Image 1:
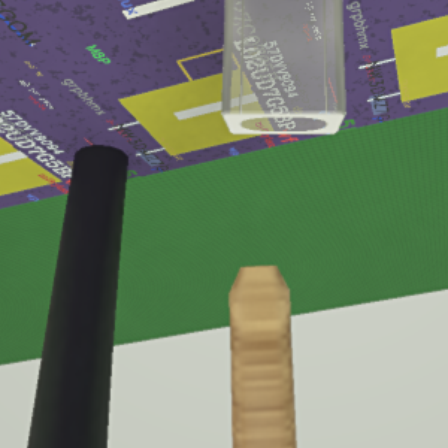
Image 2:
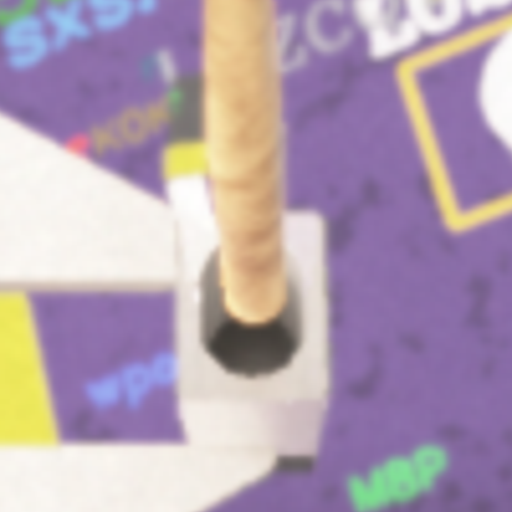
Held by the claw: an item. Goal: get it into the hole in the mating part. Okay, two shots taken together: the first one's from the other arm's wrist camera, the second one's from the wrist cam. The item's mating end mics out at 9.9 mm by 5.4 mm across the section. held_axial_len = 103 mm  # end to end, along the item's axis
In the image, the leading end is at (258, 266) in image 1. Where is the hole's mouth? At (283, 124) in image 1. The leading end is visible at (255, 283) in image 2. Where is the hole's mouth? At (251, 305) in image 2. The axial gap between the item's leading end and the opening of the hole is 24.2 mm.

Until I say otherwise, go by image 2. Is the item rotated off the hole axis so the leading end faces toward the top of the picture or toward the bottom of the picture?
Down

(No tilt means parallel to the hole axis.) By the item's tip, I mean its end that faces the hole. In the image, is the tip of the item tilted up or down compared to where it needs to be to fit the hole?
down

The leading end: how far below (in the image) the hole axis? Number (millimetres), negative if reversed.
+4.2

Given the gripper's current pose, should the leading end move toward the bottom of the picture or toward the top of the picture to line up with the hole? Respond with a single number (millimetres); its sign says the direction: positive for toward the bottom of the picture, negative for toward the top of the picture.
-4.2

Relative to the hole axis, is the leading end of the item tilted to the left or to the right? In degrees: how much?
1.0 degrees right

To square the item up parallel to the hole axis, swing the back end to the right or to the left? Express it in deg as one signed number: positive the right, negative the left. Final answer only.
+1.0
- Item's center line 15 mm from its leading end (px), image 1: (261, 365)
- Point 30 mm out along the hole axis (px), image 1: (283, 303)
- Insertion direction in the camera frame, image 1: [0.00, -0.97, 0.26]
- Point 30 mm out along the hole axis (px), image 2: (250, 221)
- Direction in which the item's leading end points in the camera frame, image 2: [0.02, 0.27, 0.96]
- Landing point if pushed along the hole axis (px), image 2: (255, 343)
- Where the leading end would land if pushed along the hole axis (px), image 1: (260, 125)

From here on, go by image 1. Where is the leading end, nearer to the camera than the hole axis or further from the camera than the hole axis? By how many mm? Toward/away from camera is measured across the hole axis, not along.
0.4 mm further
